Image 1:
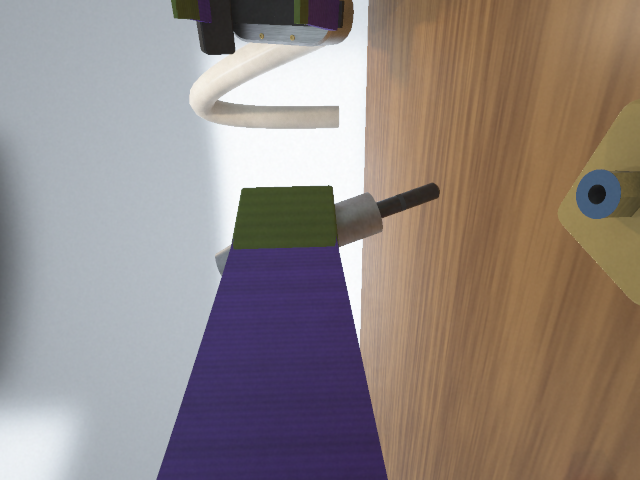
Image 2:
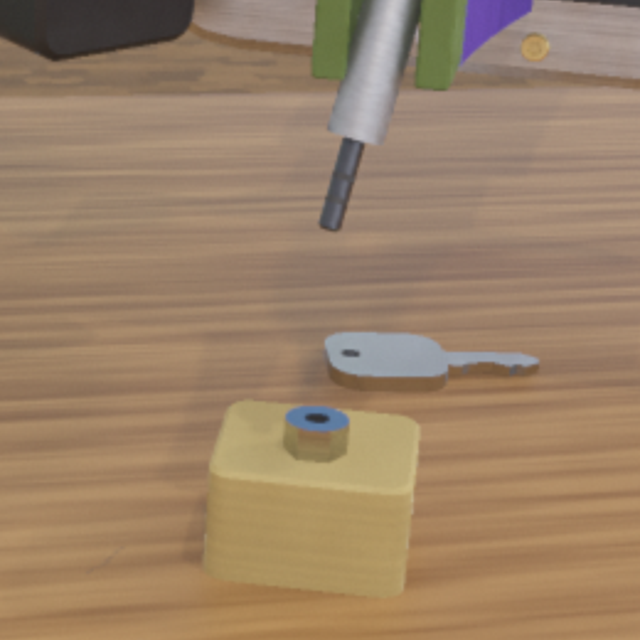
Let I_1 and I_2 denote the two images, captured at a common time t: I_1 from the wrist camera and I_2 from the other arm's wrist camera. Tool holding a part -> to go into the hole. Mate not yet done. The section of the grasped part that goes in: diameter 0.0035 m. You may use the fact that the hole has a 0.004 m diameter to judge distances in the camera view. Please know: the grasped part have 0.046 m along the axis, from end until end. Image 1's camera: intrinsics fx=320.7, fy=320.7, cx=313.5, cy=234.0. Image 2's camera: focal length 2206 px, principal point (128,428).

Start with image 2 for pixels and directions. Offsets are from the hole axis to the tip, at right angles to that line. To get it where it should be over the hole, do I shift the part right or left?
right
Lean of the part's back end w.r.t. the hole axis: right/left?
Right
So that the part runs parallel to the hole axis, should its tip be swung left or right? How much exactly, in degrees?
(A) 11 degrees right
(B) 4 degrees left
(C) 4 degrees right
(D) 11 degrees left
A
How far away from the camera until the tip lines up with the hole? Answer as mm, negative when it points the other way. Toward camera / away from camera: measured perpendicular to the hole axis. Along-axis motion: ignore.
3.2
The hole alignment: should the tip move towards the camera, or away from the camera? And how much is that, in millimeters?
Away, 3.2 mm
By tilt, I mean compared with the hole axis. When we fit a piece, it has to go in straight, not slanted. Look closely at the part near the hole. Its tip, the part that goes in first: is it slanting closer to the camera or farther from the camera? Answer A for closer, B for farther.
A
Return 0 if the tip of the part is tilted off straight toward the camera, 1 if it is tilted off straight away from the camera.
0
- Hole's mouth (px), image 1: (596,194)
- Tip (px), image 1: (436,189)
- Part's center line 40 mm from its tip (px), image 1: (251,255)
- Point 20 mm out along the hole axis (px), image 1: (499,198)
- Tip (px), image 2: (328,229)
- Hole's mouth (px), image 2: (317,418)
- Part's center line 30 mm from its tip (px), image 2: (385,30)
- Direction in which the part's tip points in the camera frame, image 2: [-0.26, 0.95, 0.20]
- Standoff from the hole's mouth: 31.7 mm
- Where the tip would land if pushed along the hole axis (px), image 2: (312,426)
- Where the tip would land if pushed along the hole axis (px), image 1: (587,183)
